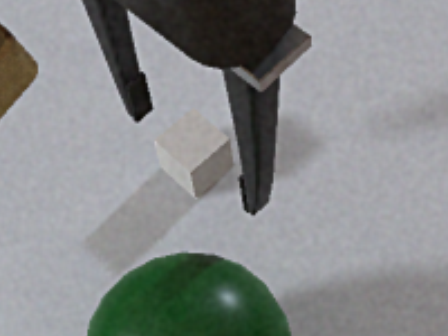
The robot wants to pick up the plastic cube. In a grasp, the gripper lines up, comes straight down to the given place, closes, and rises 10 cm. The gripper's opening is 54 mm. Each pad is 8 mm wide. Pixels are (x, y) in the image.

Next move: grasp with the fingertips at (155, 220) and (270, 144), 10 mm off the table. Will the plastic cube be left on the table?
Yes.
